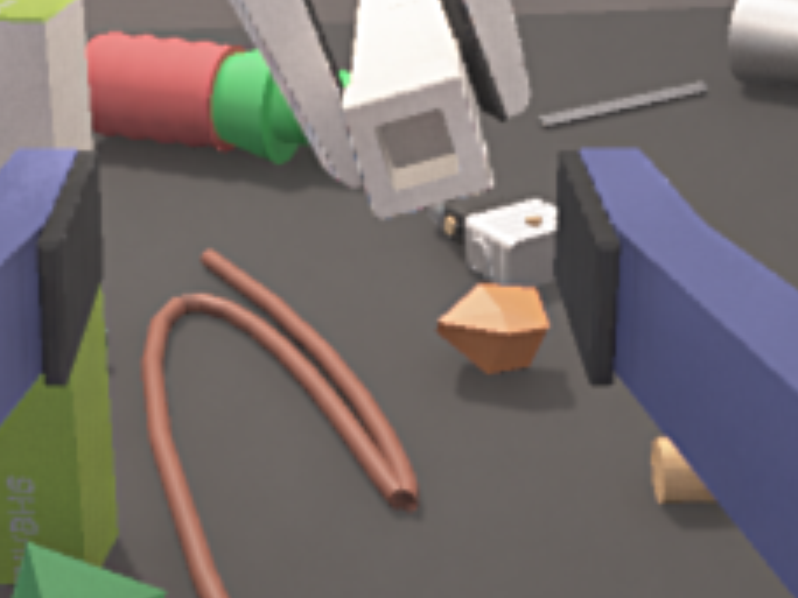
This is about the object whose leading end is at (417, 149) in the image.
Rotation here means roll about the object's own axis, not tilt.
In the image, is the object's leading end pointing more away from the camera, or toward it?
toward

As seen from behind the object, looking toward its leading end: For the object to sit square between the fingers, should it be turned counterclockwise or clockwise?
clockwise
